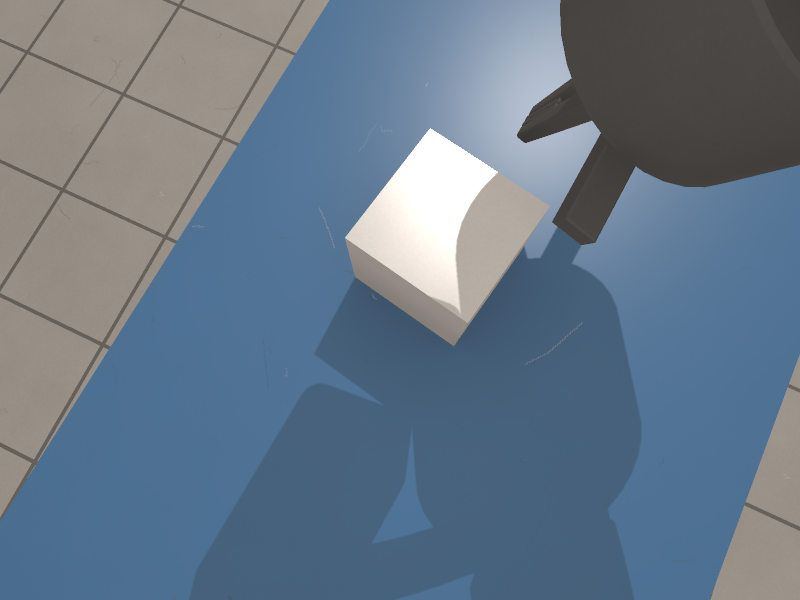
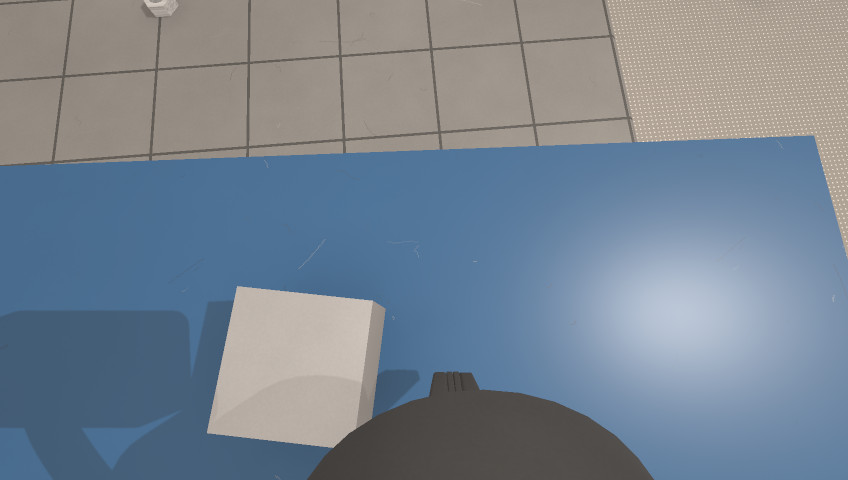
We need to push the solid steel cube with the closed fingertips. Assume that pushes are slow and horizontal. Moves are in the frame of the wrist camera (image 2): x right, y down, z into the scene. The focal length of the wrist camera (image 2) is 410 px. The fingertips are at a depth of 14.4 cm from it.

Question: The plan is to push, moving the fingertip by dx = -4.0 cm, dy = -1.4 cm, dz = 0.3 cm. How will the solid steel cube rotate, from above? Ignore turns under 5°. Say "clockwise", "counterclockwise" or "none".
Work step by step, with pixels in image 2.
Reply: The push goes from (452, 377) to (341, 334).
In image 2, it goes mostly left.
The center of mass is at (311, 360). Projected to the push's height, it's at (307, 361).
The push's line passes above the center of mass.
Pushing left, above the center of mass, turns it counterclockwise.
Answer: counterclockwise

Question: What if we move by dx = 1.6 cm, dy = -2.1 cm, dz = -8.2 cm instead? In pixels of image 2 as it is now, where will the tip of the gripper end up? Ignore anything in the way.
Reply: (597, 419)

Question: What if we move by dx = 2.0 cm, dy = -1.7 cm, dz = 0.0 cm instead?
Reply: (509, 328)

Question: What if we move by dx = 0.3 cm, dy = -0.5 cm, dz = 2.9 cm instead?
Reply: (454, 342)
